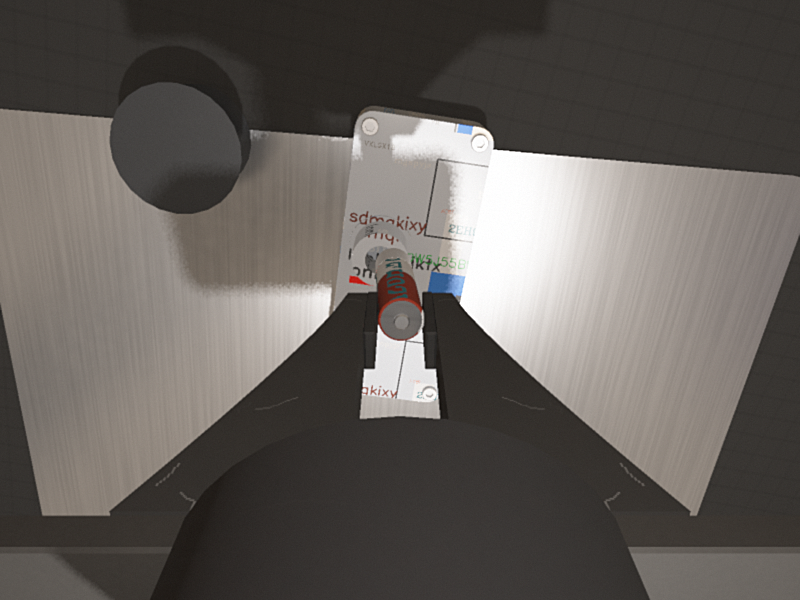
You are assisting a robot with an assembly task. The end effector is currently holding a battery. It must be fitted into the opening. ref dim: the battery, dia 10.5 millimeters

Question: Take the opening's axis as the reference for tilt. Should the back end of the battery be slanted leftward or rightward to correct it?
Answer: It should be slanted leftward.
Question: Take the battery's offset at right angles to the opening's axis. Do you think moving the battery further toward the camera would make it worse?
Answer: Yes
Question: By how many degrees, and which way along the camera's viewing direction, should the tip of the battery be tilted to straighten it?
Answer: 4.1° toward the camera
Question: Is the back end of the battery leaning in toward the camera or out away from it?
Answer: toward
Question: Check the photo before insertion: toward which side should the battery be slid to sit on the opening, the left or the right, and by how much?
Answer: The left, 4.4 mm
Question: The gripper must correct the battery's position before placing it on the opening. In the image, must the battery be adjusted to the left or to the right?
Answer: To the left
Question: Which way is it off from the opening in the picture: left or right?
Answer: Right
